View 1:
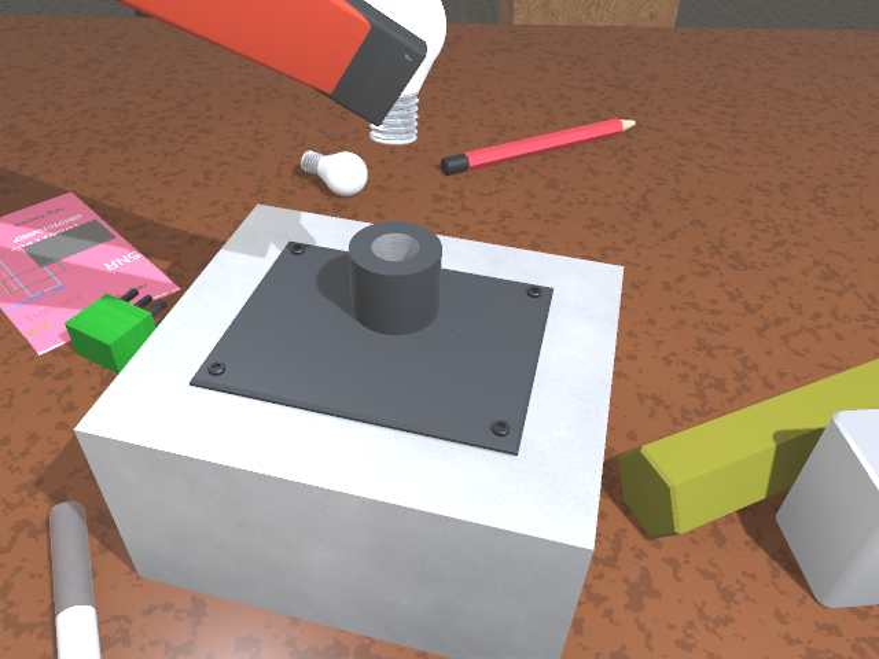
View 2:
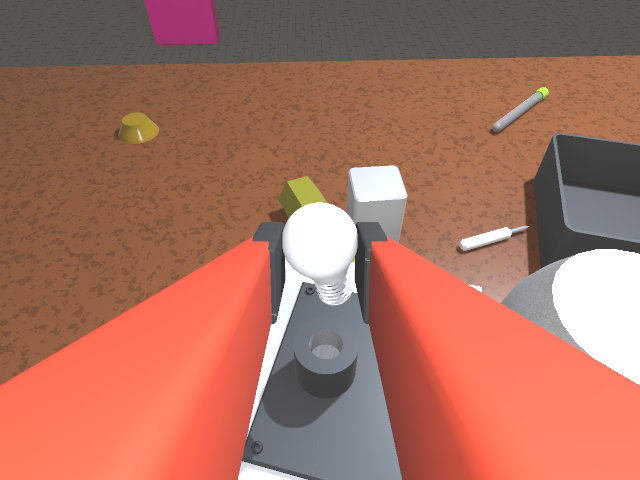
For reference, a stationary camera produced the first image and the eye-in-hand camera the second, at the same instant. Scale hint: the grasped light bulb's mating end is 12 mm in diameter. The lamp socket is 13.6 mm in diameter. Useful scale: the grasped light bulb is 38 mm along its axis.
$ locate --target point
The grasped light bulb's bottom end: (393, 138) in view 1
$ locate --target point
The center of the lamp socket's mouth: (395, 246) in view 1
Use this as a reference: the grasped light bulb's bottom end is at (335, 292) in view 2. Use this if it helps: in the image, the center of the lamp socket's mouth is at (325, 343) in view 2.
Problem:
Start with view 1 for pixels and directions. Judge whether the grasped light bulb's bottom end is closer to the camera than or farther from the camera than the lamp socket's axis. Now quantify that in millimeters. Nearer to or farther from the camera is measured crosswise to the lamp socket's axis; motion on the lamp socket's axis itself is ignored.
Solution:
Closer, 3.0 mm

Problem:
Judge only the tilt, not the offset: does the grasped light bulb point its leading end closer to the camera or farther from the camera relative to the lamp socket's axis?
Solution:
Closer
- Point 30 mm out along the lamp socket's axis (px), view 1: (394, 150)
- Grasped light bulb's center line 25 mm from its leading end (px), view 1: (395, 31)
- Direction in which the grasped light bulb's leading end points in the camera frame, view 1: [-0.05, 0.87, 0.49]
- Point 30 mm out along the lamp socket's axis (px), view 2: (326, 300)
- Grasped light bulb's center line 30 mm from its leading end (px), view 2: (317, 232)
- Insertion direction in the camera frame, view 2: [0.00, 0.68, 0.73]
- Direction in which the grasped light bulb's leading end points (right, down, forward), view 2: [0.21, 0.68, 0.70]
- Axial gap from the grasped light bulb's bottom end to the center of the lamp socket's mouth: 34.8 mm
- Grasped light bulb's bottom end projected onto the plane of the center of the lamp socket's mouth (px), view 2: (333, 344)
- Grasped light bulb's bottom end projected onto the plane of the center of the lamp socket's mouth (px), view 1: (394, 253)
